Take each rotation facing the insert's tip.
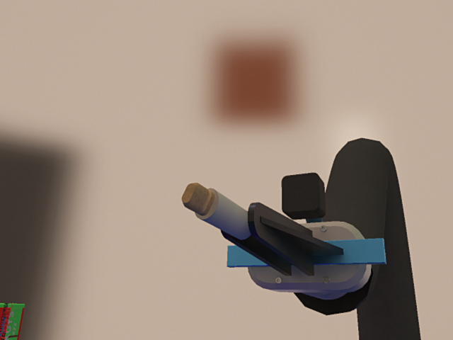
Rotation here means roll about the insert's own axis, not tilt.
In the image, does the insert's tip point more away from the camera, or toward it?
toward

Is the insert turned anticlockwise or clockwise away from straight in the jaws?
clockwise
